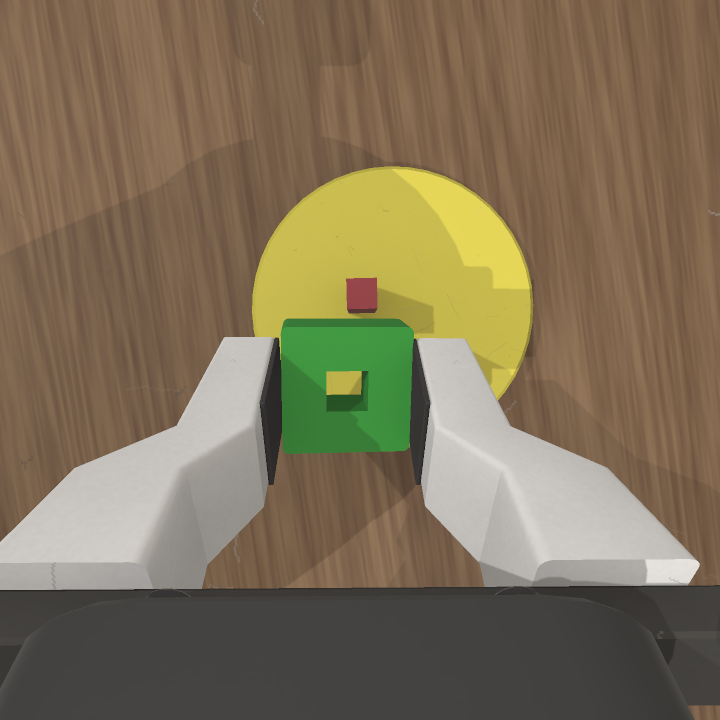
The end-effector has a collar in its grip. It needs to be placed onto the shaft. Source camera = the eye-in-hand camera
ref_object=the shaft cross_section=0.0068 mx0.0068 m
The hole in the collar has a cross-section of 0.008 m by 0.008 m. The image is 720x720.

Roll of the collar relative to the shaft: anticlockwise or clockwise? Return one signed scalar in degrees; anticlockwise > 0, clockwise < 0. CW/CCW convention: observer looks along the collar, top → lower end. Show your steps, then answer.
Across its lower end, its midline runs from [283, 377] to [400, 376]
Matched to the shaft, that would run from [283, 379] to [400, 374]
So it's rolled about 2° clockwise
Answer: -2
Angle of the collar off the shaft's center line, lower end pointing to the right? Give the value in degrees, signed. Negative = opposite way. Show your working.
Lower end at [342, 376]
10 mm back along its center line: [346, 389]
If it were straight, that would be at [341, 380]
The difference has a component of 5.6 px to the right
At about 5.13 px/mm, that's 5.6 / 5.13 = 1.1 mm
Its top leans asin(1.1 / 10) = 6° that way, so its lower end points to the left
Answer: -6
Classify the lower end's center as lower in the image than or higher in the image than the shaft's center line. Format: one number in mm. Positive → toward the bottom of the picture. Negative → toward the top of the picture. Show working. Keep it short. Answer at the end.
Lower end at [342, 376], shaft at [361, 293]
Gap along the axis ≈ 3.6 mm
Pushed straight on, it lands at [343, 375]
Its miss has a component of 81.9 px toward the bottom of the picture
Scale that way ≈ 4.54 px/mm
Offset = 81.9 / 4.54 = 18.0 mm
Answer: 18.0
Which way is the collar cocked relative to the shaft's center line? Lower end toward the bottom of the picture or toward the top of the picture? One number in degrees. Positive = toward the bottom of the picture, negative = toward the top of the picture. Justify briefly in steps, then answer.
Lower end at [342, 376]
10 mm back along its center line: [346, 389]
If it were straight, that would be at [341, 380]
The difference has a component of 9.2 px toward the bottom of the picture
At about 5.12 px/mm, that's 9.2 / 5.12 = 1.8 mm
Its top leans asin(1.8 / 10) = 10° that way, so its lower end points toward the top of the picture
Answer: -10
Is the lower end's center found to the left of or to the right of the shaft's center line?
left
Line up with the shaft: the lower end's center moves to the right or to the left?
right
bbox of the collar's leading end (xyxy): [282, 318, 402, 433]
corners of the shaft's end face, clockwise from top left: [346, 278], [376, 277], [377, 308], [346, 309]
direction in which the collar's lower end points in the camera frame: [-0.11, -0.22, 0.97]
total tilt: 12°
